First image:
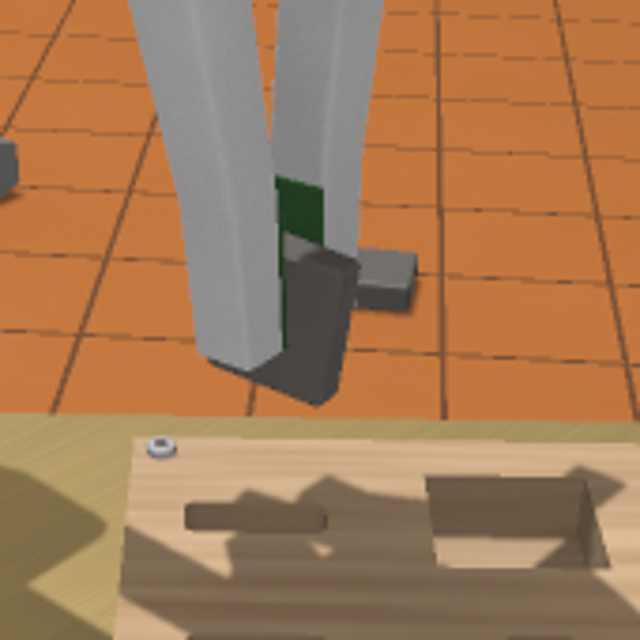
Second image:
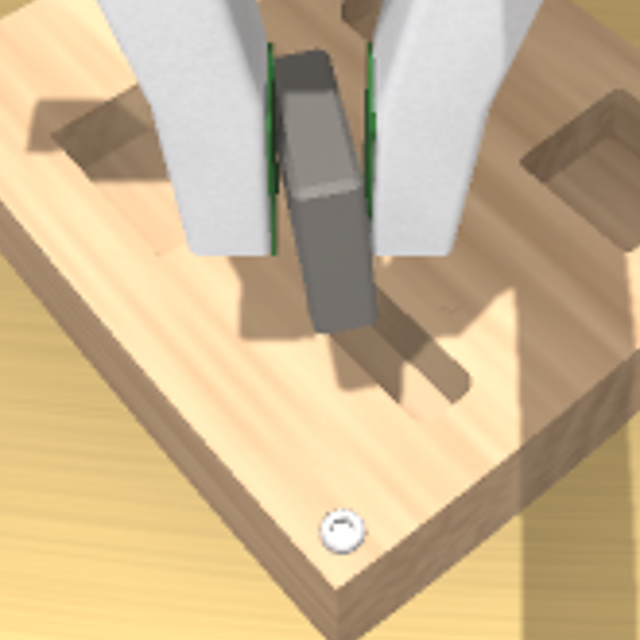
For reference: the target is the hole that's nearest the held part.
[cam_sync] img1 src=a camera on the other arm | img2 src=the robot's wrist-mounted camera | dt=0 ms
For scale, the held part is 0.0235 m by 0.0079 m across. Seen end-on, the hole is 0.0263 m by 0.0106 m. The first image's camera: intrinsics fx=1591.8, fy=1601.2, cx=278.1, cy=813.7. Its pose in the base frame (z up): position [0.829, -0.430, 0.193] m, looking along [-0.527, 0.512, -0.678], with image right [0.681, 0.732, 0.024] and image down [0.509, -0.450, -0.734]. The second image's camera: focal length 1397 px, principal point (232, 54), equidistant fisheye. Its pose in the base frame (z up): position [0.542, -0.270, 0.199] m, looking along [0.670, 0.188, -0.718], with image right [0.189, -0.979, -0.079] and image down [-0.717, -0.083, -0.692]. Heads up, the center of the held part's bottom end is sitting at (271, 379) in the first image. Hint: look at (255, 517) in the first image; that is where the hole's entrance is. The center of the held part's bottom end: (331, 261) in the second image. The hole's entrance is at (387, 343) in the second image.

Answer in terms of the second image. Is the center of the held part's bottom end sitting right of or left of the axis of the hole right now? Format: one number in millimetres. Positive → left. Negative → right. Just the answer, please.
7.2

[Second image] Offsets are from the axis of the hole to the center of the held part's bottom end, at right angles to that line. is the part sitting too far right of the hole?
no

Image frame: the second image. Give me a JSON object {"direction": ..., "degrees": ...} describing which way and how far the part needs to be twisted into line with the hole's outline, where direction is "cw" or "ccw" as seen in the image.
{"direction": "ccw", "degrees": 29}

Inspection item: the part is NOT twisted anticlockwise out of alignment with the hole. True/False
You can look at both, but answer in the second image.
True

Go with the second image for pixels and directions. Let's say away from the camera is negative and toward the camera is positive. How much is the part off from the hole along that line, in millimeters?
+2.6 mm

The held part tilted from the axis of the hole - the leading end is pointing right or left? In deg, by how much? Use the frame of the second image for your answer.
right, 4°

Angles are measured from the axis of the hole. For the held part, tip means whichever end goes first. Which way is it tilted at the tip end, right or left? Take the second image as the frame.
right

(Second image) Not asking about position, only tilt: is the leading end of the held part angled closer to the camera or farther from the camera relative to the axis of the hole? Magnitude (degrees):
closer, 6°

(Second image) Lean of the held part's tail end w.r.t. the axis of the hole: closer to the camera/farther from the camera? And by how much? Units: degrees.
farther, 6°

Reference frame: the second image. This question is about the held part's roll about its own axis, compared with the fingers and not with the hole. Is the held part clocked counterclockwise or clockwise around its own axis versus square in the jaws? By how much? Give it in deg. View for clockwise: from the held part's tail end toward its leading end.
counterclockwise, 10°
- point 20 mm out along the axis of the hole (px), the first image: (257, 418)
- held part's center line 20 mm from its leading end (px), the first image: (288, 272)
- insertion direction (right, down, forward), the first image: [-0.02, 0.73, 0.68]
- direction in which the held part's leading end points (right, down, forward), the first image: [-0.14, 0.72, 0.68]
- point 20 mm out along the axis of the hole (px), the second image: (388, 260)
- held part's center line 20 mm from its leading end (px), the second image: (314, 146)
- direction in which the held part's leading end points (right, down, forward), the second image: [0.14, 0.76, 0.64]
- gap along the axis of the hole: 23.7 mm
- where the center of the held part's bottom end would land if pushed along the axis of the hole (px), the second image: (335, 360)
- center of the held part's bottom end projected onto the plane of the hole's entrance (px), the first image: (269, 496)
